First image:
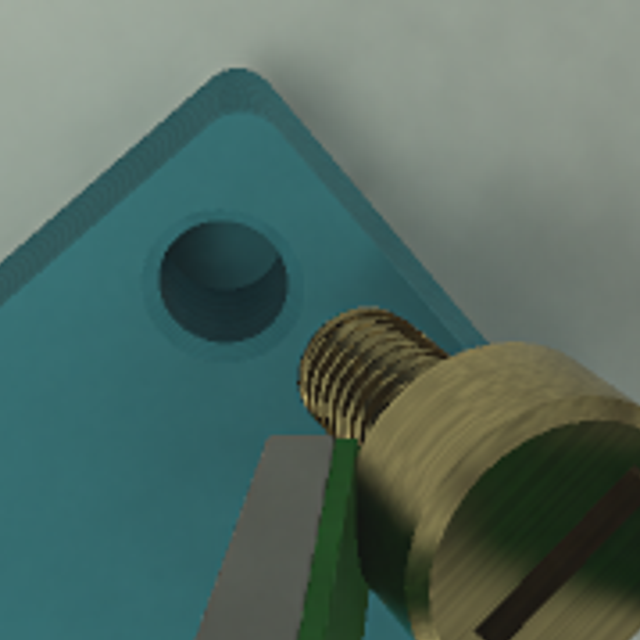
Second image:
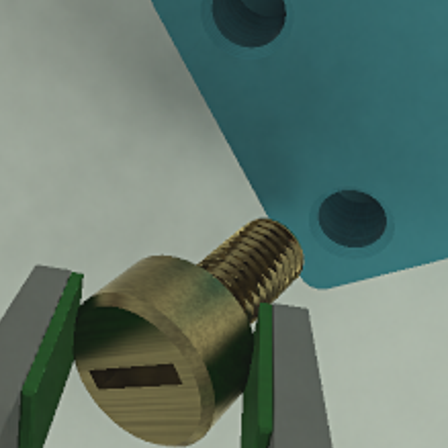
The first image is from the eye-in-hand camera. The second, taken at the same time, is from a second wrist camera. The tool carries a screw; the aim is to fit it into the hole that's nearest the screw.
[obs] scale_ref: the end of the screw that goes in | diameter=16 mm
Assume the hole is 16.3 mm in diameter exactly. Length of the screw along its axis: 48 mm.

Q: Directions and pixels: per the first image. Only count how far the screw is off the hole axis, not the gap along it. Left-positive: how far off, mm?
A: -15 mm
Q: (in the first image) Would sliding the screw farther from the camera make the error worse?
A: Yes
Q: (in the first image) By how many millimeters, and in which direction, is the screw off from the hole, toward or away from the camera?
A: 4 mm away from the camera
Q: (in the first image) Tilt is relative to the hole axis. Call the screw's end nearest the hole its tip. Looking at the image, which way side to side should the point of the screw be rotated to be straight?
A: Right
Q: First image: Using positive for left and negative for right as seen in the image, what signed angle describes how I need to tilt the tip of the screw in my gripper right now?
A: -18°
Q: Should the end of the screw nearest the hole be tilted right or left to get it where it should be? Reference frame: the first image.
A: right
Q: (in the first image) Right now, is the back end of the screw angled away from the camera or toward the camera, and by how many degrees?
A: Away from the camera, 2 degrees
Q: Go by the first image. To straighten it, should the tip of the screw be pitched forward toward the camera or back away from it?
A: The tip should be pitched back away from the camera.
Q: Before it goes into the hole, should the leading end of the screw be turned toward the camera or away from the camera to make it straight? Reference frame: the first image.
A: away
